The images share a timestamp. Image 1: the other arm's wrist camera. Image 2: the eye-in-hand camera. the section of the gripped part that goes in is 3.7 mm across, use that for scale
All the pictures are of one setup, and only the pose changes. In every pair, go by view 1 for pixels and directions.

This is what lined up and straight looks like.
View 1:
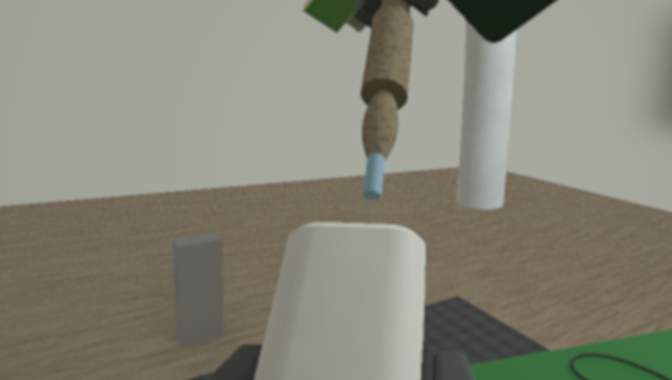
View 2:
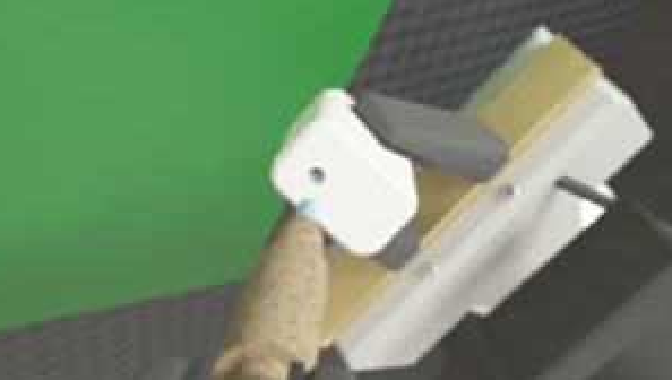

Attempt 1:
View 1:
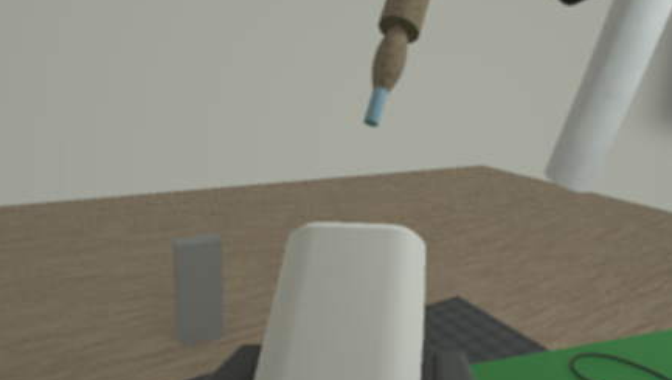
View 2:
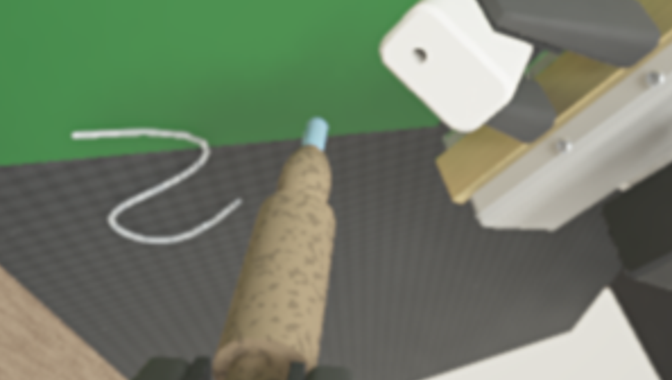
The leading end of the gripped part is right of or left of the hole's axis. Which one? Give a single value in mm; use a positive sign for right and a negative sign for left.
-2.2
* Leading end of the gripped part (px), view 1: (370, 123)
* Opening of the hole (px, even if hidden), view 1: (360, 282)
